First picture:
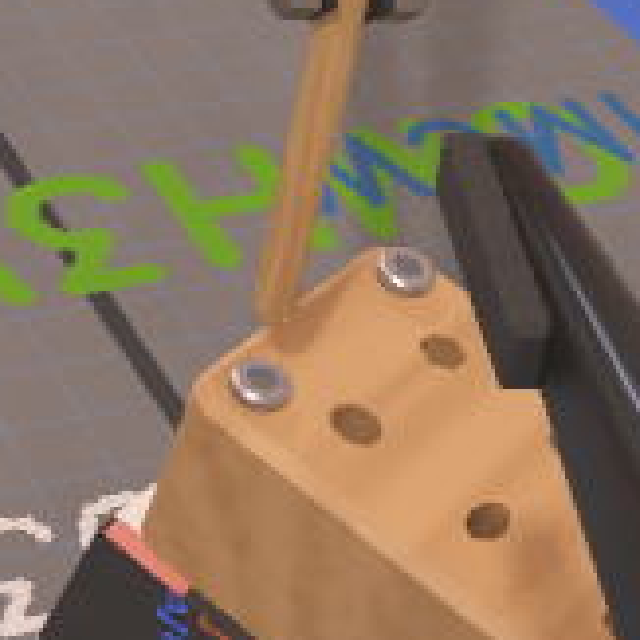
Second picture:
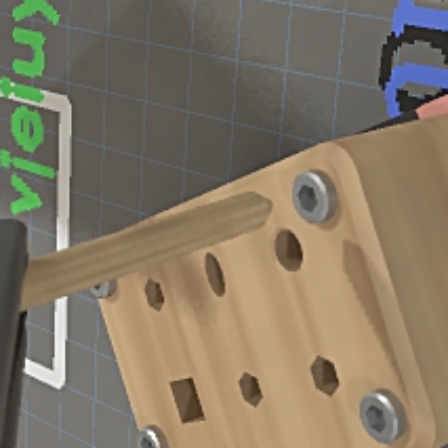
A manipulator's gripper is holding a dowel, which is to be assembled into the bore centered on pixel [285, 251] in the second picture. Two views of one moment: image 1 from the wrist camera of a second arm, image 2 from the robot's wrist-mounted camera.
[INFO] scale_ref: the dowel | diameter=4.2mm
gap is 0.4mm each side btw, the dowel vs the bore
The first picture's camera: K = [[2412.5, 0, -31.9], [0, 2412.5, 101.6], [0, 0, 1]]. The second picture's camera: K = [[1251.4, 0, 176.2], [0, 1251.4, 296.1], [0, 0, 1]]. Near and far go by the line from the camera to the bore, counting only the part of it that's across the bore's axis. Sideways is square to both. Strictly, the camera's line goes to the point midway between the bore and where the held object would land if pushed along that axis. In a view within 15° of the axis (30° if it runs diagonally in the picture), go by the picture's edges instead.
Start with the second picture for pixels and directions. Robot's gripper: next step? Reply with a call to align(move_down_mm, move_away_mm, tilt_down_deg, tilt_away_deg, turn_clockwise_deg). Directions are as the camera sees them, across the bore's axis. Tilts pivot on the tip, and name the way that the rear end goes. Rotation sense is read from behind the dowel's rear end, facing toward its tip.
align(5.6, 9.9, -2, 9, 0)
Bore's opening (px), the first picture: [358, 422]
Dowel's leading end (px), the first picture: [269, 323]
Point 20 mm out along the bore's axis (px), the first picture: [423, 275]
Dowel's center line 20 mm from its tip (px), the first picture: [310, 146]
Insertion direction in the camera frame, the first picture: [-0.20, 0.75, 0.63]
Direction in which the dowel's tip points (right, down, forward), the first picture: [-0.12, 0.84, 0.53]
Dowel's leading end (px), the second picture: [267, 205]
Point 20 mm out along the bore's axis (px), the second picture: [148, 292]
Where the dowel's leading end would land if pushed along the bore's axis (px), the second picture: [325, 189]
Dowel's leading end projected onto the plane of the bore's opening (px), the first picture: [245, 384]
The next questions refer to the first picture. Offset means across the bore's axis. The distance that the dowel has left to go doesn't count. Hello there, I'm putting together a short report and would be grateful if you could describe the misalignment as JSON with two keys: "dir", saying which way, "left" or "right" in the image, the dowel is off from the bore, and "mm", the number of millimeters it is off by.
{"dir": "left", "mm": 11}
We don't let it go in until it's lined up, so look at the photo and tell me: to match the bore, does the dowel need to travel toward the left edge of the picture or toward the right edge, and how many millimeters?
Toward the right edge, 11 mm
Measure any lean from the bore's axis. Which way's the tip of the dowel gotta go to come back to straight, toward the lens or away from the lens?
Away
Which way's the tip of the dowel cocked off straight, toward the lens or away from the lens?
Toward
